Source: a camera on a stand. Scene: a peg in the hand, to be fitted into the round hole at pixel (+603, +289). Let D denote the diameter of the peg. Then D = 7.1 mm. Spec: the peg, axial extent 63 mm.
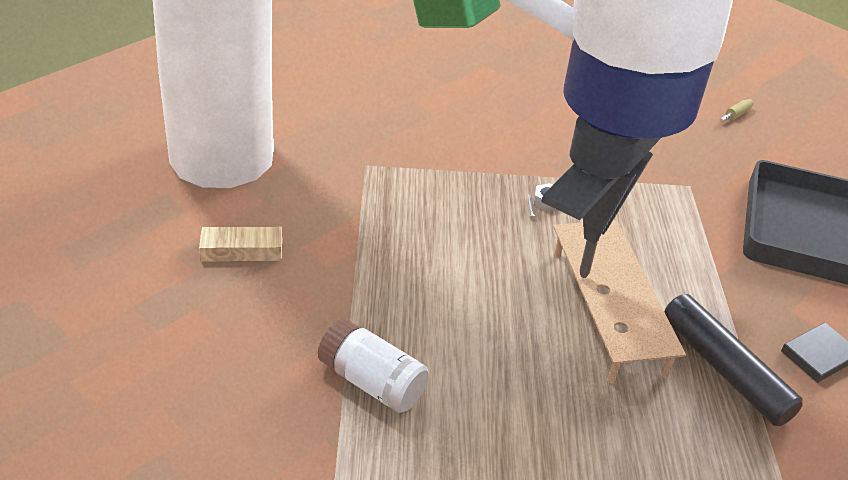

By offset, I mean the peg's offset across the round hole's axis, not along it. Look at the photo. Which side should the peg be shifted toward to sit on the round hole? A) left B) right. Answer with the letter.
B
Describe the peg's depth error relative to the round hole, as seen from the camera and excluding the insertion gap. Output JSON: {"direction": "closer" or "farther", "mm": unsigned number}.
{"direction": "farther", "mm": 5.0}
